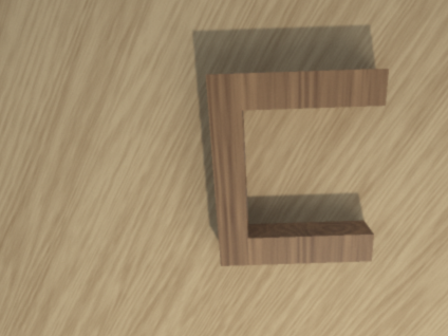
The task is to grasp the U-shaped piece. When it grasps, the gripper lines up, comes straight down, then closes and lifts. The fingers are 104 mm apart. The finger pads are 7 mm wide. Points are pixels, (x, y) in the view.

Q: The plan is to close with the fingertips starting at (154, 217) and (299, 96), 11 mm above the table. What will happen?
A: A finger hits the U-shaped piece on the way in.
